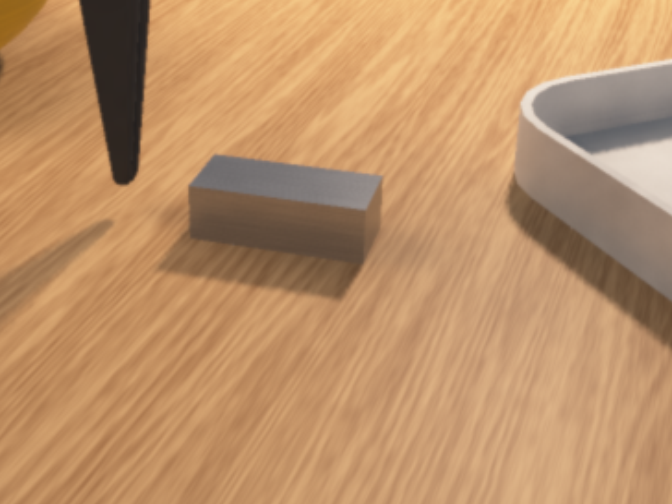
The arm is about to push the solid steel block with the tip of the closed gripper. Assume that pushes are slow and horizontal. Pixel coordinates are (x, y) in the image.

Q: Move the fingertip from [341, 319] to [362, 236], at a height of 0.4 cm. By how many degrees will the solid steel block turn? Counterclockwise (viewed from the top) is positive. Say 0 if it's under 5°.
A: 21
